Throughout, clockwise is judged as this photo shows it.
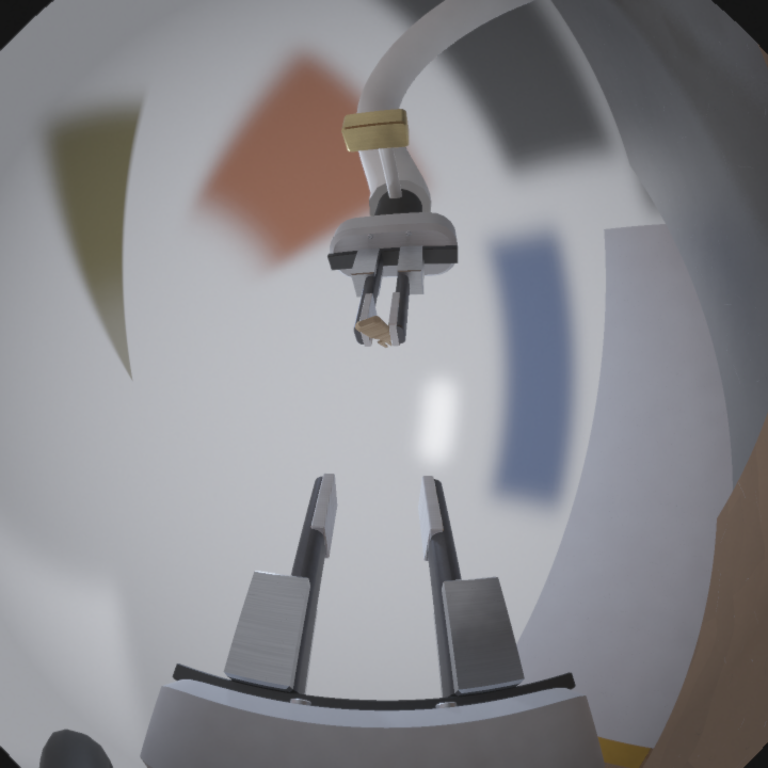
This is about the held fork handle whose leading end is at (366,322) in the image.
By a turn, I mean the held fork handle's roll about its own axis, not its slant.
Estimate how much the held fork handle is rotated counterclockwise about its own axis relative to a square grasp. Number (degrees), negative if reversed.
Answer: 18

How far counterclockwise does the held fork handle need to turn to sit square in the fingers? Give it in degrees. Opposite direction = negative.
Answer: -18
